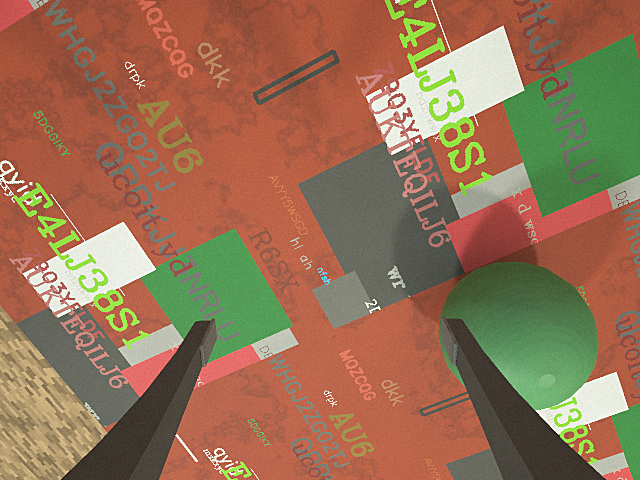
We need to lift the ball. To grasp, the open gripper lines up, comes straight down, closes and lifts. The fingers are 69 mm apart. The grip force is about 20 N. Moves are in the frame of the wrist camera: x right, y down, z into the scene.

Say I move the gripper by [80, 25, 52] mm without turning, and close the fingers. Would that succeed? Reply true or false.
true

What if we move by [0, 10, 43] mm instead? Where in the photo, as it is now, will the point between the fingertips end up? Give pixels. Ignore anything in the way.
[326, 331]

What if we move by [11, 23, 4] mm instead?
[361, 396]

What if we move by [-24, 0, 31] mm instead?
[261, 311]

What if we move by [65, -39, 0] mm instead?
[539, 199]
